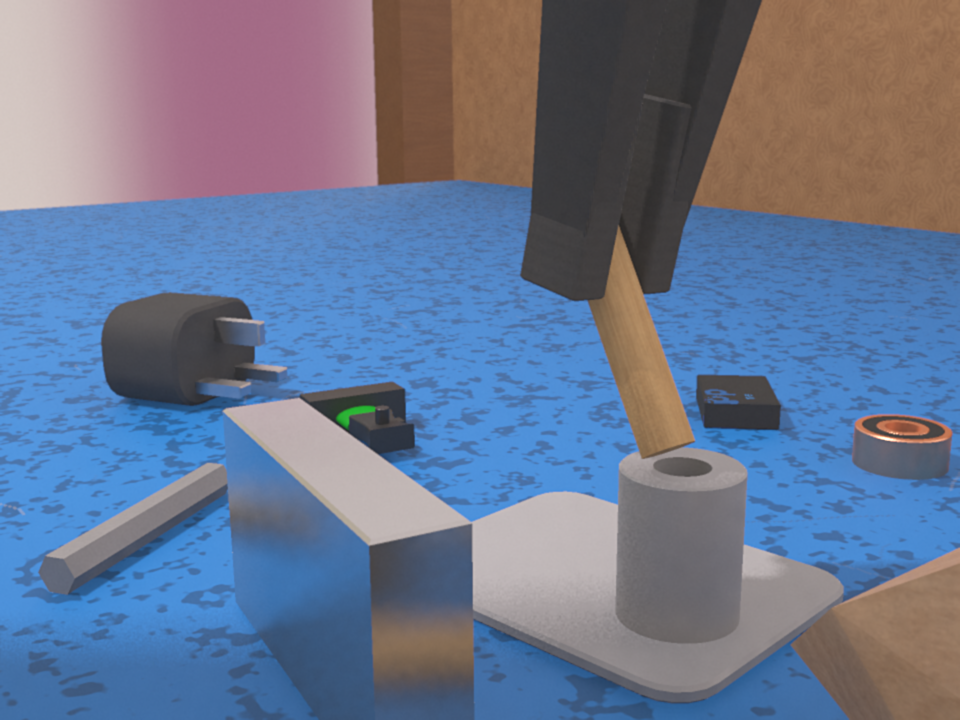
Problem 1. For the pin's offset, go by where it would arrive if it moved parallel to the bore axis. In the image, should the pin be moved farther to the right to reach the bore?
Yes
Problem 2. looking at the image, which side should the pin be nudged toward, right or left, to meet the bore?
right
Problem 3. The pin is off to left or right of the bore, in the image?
Left
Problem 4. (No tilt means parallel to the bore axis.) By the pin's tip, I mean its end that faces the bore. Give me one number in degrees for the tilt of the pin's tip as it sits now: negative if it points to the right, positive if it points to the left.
-21°
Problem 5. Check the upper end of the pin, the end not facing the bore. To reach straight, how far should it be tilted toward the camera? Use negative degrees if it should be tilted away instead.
22°
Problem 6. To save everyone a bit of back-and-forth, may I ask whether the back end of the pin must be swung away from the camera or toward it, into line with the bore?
Toward
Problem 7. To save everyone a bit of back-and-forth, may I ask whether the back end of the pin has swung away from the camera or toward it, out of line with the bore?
Away
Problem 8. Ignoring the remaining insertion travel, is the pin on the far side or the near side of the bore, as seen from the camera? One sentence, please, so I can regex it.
It is on the near side.
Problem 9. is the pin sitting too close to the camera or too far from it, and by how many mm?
too close to the camera, 4.4 mm
